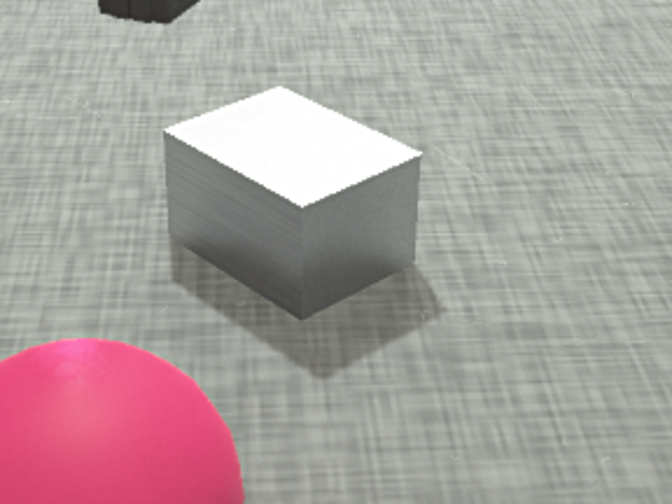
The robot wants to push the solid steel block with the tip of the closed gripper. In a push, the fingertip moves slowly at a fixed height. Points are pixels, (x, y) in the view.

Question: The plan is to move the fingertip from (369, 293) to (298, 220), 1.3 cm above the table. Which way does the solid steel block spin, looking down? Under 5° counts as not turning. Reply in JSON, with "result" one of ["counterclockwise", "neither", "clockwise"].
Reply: {"result": "neither"}
